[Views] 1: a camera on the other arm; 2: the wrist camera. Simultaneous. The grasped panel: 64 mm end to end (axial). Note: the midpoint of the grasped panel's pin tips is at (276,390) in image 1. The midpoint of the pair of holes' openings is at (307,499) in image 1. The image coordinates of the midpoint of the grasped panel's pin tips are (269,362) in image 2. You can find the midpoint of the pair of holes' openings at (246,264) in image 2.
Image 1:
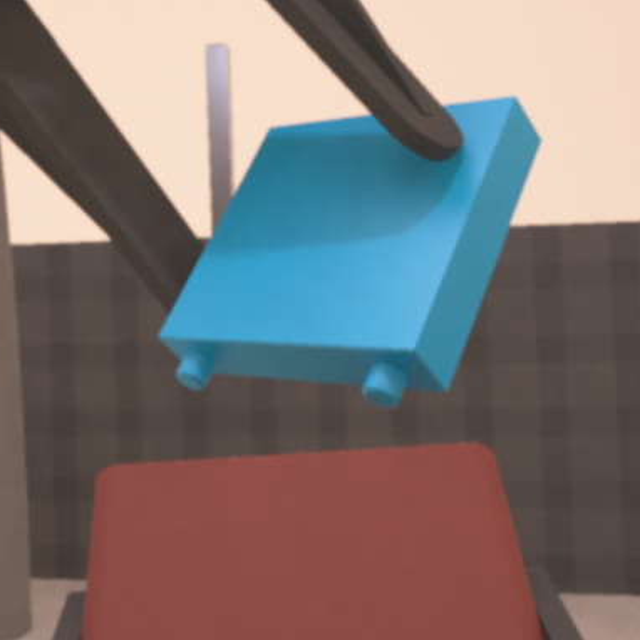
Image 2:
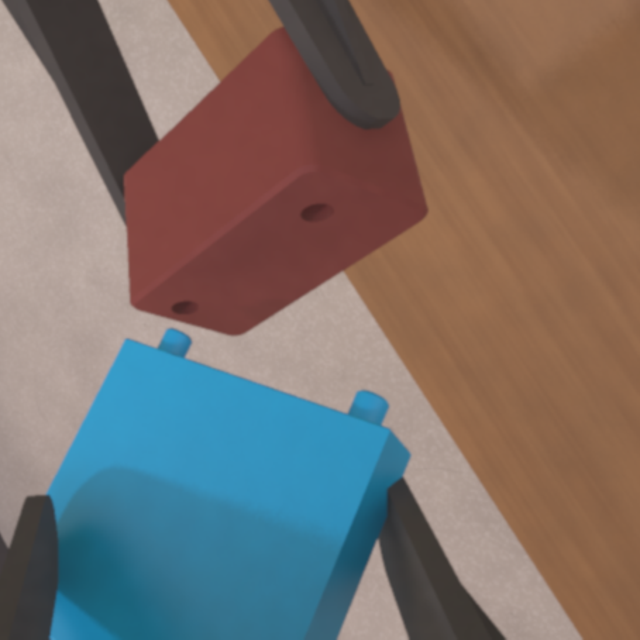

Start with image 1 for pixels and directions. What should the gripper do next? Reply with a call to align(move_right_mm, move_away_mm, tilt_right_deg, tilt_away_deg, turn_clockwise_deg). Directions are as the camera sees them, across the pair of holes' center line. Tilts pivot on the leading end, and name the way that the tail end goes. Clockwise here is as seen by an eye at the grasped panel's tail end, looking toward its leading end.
align(3.7, 0.5, -27, 19, -27)

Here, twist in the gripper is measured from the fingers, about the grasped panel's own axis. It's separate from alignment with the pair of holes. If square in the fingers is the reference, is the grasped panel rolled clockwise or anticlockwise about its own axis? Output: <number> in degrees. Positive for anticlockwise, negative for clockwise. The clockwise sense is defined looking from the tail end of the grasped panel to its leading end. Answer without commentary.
28
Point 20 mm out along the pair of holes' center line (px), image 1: (298,409)
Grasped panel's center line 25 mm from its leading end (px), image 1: (327,281)
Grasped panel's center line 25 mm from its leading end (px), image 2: (215,479)
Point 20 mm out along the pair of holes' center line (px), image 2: (256,348)
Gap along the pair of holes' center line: 25 mm
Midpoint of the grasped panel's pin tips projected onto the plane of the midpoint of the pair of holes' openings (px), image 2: (255,255)
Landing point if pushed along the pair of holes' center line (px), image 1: (284,498)

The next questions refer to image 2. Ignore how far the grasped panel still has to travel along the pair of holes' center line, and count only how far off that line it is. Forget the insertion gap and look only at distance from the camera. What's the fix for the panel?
Move it away from the camera.
